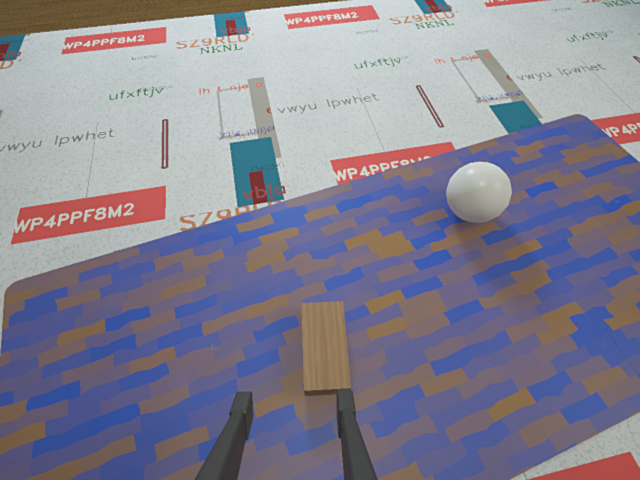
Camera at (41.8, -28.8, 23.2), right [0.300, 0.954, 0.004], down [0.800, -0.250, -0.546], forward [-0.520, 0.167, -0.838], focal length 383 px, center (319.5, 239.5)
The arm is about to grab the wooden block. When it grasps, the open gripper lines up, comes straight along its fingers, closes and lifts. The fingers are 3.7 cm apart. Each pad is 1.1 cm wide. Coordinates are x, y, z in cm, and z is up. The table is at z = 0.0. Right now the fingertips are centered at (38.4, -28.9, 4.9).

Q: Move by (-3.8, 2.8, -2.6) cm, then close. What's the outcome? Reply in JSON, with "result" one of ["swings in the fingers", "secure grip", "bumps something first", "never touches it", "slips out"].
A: {"result": "never touches it"}
